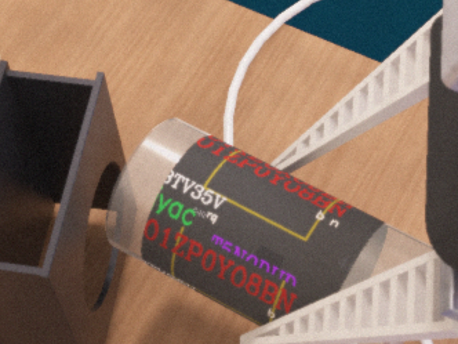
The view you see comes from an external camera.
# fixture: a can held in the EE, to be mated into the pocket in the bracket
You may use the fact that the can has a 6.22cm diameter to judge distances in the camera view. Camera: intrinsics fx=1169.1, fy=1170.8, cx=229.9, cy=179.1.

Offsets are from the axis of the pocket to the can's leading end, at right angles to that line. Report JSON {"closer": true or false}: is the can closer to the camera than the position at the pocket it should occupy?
{"closer": true}

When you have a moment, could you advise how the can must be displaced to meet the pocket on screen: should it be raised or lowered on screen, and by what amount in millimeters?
Lowered, 26.5 mm

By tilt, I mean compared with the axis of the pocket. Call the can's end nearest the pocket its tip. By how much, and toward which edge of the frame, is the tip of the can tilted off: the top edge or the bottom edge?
19° toward the top edge

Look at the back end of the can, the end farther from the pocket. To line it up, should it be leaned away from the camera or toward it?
Away

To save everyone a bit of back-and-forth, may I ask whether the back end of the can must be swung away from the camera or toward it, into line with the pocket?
Away

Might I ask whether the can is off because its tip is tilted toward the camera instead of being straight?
No
